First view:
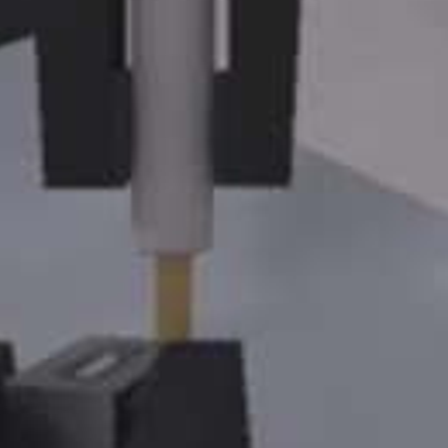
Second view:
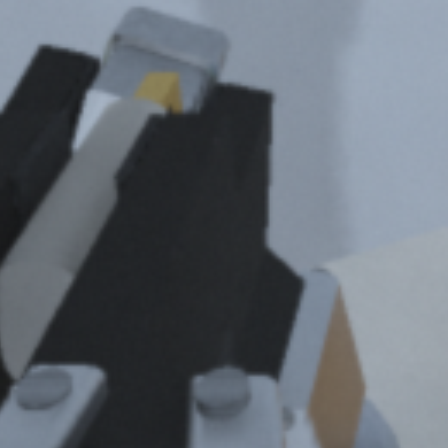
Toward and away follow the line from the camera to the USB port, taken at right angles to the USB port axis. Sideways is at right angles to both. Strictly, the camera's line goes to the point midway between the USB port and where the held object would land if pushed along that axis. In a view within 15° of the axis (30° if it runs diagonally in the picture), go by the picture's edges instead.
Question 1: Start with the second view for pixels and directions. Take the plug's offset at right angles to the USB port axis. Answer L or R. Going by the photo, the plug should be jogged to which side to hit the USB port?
L

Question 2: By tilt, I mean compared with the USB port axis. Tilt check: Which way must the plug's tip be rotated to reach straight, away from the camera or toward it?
The tip must be rotated 2° toward the camera.

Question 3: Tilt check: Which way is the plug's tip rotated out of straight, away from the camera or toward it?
The tip is rotated 2° away from the camera.

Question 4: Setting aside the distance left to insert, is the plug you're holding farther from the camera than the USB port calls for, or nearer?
Nearer

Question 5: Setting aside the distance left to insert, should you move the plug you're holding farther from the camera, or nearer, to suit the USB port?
Farther

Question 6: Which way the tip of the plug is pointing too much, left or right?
It points too much to the right.

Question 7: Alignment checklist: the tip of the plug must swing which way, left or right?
left

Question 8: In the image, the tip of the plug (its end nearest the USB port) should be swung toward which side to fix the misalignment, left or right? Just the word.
left

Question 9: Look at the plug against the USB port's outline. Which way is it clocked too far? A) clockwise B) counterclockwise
B

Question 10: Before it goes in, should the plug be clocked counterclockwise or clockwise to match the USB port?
clockwise
